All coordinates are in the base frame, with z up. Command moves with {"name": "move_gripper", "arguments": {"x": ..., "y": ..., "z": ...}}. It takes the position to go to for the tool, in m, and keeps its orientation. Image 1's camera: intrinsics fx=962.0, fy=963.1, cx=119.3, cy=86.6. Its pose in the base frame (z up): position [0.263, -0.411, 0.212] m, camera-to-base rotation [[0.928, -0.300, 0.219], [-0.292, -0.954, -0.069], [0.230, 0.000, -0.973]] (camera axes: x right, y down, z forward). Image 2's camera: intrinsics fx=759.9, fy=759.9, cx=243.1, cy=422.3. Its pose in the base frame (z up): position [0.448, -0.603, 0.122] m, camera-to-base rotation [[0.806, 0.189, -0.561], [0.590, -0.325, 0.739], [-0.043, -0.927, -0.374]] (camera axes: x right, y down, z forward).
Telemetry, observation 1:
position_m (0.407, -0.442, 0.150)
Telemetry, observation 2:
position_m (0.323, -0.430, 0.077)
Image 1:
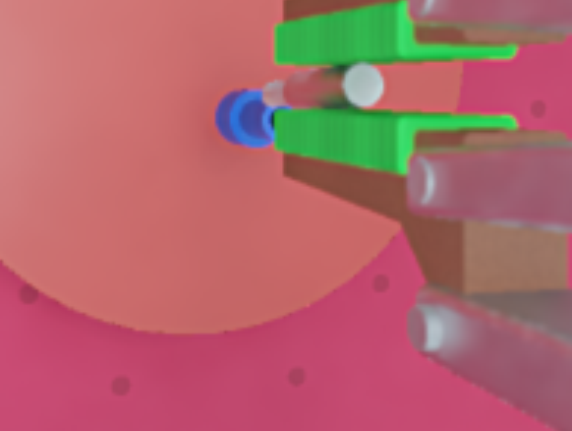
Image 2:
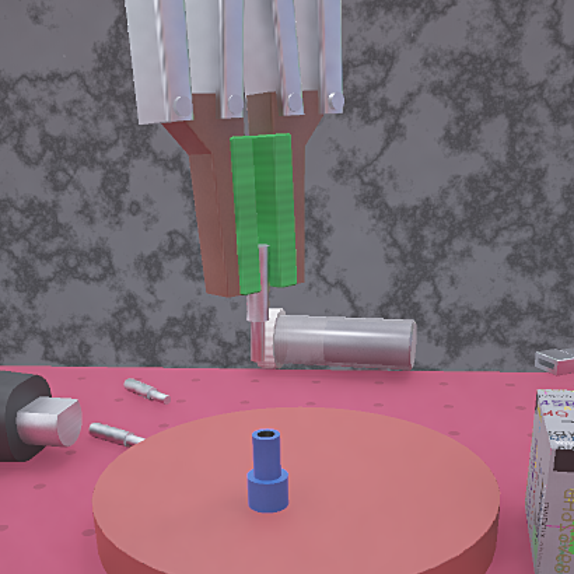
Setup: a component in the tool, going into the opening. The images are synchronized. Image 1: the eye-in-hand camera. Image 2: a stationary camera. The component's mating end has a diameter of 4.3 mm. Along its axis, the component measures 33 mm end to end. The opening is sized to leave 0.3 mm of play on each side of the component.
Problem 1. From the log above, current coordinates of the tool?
(0.323, -0.430, 0.077)

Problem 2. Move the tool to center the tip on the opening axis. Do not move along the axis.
{"name": "move_gripper", "arguments": {"x": 0.331, "y": -0.438, "z": 0.077}}

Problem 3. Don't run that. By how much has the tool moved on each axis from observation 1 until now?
(-0.084, 0.012, -0.073)

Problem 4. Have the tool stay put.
{"name": "move_gripper", "arguments": {"x": 0.323, "y": -0.430, "z": 0.077}}
